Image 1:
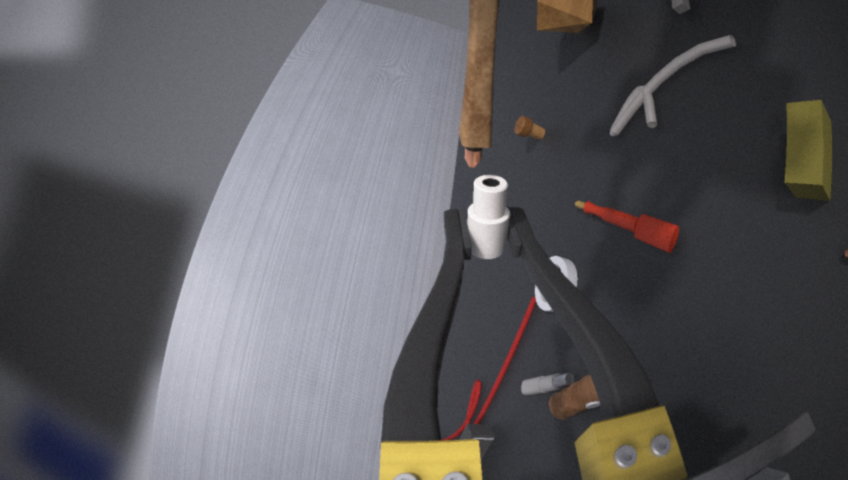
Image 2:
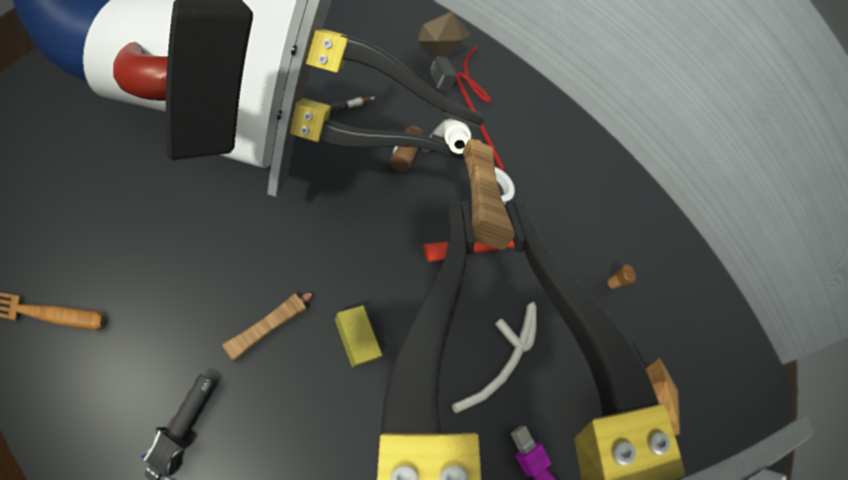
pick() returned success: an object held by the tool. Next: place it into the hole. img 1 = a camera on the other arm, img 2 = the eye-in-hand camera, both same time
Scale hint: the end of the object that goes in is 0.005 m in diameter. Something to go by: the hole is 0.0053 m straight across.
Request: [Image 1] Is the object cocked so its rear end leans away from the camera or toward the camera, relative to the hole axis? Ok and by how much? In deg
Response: 1 degree toward

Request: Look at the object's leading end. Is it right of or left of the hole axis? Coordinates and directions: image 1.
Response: Left

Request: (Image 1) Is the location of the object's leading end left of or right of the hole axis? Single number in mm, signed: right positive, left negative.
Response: -5.7

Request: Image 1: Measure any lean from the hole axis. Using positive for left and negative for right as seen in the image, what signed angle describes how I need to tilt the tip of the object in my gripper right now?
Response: -3°

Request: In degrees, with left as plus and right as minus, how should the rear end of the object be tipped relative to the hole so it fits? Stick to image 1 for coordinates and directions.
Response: +3°

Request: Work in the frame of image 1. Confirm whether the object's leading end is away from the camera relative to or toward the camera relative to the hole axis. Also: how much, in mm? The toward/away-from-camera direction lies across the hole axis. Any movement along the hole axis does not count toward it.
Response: 5.3 mm away
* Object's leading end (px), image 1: [472, 165]
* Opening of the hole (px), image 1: [491, 182]
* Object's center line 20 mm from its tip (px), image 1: [477, 101]
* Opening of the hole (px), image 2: [459, 144]
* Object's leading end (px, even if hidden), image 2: [476, 142]
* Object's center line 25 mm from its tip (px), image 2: [481, 168]
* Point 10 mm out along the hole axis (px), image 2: [461, 152]
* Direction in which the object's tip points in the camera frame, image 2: [0.05, -0.65, 0.76]
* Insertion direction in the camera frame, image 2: [0.01, -0.62, 0.78]
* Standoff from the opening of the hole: 2.4 mm
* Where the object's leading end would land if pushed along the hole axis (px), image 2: [475, 140]
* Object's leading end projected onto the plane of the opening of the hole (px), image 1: [472, 172]
